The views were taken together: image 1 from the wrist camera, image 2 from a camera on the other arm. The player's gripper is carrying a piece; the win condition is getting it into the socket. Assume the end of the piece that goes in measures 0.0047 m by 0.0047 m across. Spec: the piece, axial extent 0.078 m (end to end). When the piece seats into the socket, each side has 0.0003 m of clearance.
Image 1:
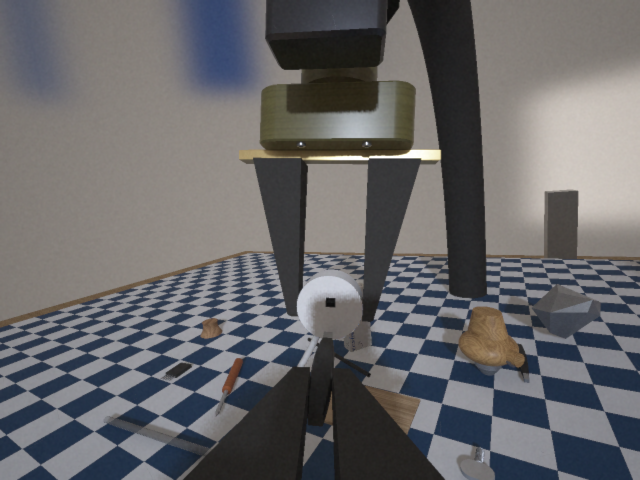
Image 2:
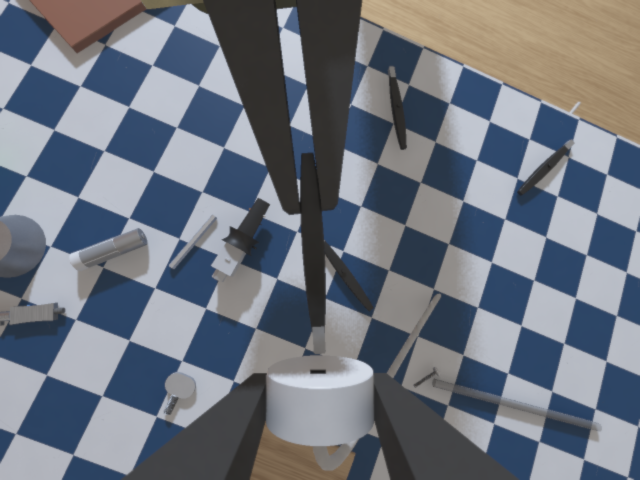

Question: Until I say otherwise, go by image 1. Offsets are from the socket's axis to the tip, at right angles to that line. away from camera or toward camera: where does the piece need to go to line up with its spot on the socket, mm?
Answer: toward camera, 18 mm

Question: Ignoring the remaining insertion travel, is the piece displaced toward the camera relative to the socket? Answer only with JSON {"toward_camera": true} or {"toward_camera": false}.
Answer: {"toward_camera": false}

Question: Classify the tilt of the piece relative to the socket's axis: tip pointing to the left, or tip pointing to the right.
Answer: left

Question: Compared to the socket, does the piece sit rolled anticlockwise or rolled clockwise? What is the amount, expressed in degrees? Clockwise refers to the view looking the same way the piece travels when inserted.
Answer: Hard to tell from this view: somewhere between 23 degrees clockwise and 6 degrees anticlockwise. A closer look or another angle would help.

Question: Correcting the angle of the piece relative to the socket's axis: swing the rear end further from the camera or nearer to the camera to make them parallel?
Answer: further

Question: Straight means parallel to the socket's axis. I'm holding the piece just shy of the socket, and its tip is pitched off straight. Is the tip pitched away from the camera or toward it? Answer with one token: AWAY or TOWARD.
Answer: AWAY

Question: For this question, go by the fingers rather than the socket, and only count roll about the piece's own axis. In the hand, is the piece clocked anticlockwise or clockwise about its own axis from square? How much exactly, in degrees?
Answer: Can't tell exactly from this view: probably between 15 degrees clockwise and 14 degrees anticlockwise. A closer look or another angle would help.
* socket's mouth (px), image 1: (330, 302)
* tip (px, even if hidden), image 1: (328, 335)
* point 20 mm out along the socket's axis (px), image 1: (326, 315)
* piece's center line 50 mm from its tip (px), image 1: (321, 377)
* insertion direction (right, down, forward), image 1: [0.14, -0.13, 0.98]
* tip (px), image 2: (319, 352)
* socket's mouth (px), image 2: (317, 371)
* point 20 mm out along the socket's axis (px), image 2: (318, 311)
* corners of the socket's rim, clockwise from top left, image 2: (310, 369), (325, 369), (326, 374), (309, 374)
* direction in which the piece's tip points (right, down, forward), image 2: [0.06, 1.00, 0.00]
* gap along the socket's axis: 2 mm
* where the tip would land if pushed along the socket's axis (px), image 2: (319, 357)
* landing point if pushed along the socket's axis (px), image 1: (328, 333)
